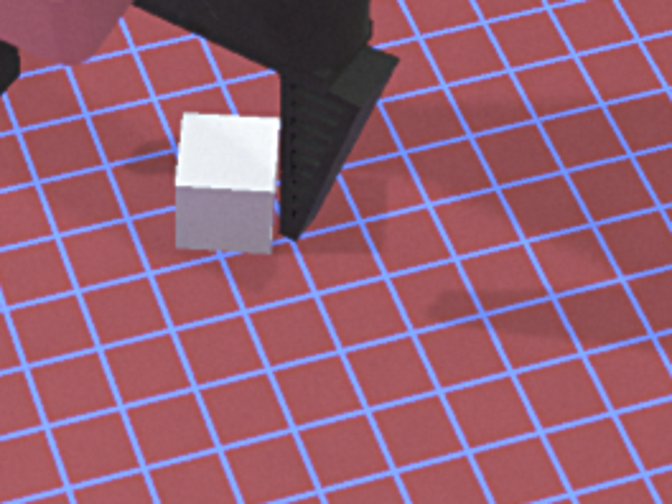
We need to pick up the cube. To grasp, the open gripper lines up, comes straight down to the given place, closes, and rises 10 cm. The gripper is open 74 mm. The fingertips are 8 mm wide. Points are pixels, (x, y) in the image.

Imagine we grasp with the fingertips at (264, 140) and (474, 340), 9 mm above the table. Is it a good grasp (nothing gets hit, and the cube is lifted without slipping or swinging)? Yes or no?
No
